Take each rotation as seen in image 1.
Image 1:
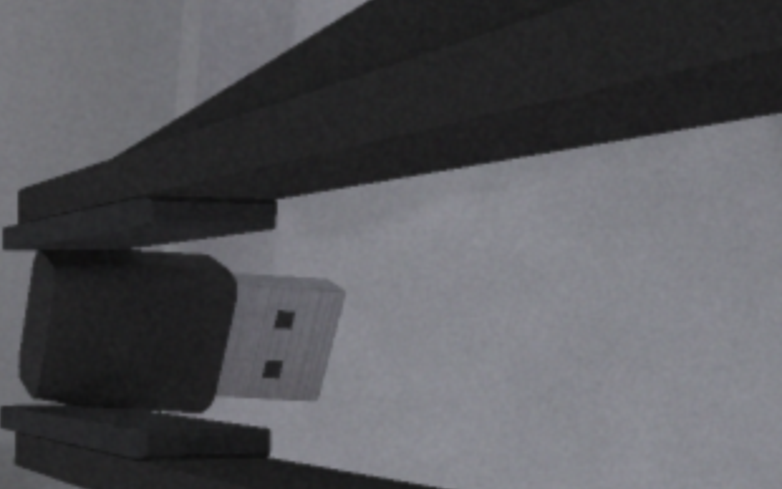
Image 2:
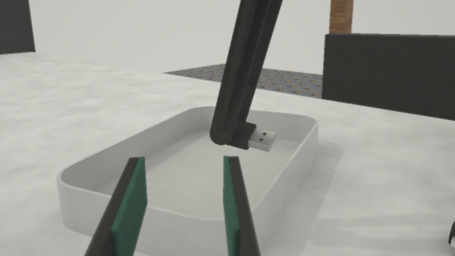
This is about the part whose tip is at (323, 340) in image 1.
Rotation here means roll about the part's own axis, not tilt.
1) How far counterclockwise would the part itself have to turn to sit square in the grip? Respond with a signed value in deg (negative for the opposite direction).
19

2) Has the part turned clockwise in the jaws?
Yes
